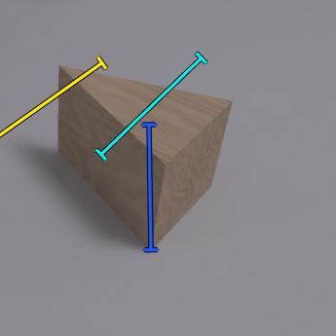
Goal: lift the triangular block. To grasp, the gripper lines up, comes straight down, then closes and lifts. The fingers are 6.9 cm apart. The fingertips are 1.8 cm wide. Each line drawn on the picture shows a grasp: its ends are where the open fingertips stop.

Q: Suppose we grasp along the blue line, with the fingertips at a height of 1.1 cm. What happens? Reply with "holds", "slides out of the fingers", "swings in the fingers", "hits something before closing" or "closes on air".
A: holds
